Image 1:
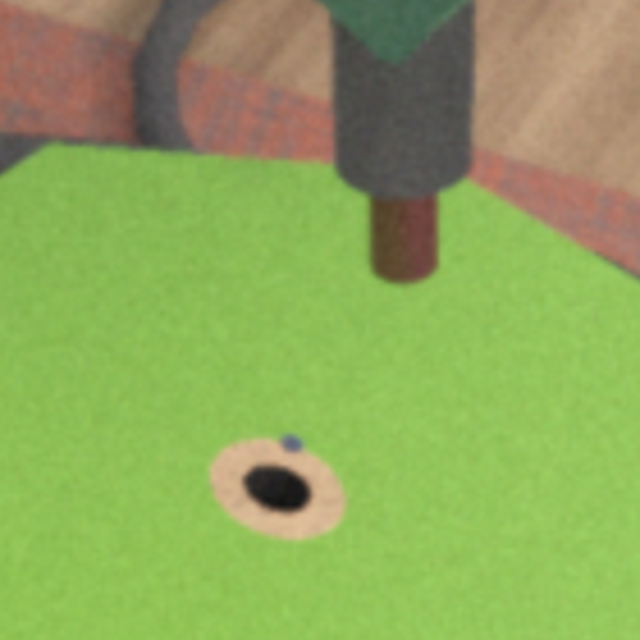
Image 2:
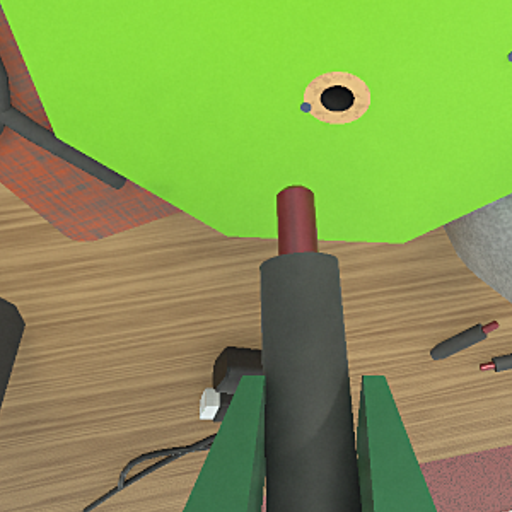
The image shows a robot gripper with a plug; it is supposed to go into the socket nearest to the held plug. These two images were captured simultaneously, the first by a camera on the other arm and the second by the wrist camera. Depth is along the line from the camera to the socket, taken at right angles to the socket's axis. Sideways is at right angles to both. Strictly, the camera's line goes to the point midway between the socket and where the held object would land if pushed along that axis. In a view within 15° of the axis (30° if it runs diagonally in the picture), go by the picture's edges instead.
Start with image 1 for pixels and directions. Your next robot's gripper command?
Tilt the plug's tail end 17 degrees right, pivoting on its leading end. Move the plug 0.0031 m left and 0.0056 m towards the camera. Then slide it straight in.
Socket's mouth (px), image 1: [277, 488]
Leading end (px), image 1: [403, 272]
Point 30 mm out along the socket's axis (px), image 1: [377, 230]
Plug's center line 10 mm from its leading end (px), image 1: [403, 171]
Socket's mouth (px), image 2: [337, 99]
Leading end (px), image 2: [294, 190]
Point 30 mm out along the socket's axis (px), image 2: [338, 238]
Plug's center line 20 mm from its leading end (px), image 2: [303, 332]
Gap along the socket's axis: 0.0226 m
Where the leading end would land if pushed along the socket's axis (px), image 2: [301, 92]
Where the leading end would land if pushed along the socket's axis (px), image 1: [327, 461]
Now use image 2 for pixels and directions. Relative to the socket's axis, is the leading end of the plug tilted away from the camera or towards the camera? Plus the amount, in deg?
Towards, 16 degrees
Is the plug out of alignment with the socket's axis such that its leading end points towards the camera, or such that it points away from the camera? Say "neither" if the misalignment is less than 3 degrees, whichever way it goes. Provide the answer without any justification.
Towards
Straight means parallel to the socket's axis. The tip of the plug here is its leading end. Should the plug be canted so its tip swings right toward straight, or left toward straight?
Right
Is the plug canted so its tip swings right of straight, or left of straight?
Left
